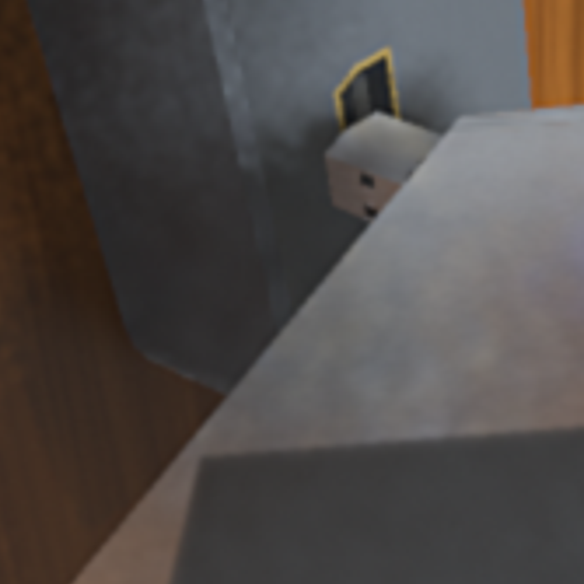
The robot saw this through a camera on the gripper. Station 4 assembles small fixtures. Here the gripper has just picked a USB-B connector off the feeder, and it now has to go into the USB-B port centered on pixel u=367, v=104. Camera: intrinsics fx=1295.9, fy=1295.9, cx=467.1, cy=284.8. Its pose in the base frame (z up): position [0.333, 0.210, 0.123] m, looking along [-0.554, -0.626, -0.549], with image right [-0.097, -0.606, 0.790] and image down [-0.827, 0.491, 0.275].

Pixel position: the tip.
[354, 163]
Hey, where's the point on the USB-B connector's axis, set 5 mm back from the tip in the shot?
[391, 178]
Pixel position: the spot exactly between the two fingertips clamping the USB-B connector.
[534, 205]
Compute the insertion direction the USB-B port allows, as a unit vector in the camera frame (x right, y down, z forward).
[-0.79, -0.28, 0.55]
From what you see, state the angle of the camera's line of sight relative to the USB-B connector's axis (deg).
48.8
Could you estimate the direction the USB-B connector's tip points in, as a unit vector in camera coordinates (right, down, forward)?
[-0.75, -0.33, 0.57]
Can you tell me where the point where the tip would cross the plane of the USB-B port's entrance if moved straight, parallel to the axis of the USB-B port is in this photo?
[274, 139]
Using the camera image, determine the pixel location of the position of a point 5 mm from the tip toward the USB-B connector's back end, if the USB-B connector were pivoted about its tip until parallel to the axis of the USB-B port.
[393, 175]
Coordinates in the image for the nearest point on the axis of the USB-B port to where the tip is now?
[445, 125]
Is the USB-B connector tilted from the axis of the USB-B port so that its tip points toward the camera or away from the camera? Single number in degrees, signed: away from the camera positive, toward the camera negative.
+1.7
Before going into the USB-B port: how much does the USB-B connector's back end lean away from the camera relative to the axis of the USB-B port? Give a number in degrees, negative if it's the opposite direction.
-1.7
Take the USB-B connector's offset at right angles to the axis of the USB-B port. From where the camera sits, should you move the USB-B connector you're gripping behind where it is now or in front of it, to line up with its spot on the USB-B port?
Behind
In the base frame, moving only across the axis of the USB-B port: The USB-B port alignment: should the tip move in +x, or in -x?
-x
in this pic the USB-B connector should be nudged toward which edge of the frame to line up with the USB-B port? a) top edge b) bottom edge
a
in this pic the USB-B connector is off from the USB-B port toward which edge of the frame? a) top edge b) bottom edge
b
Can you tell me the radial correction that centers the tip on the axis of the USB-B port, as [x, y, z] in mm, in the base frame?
[-2.4, -14.0, 0.0]
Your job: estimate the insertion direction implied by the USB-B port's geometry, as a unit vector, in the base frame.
[0.00, 0.00, -1.00]
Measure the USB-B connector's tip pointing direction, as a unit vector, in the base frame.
[0.03, -0.06, -1.00]
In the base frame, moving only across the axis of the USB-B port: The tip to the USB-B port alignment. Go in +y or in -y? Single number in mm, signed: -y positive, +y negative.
+14.0
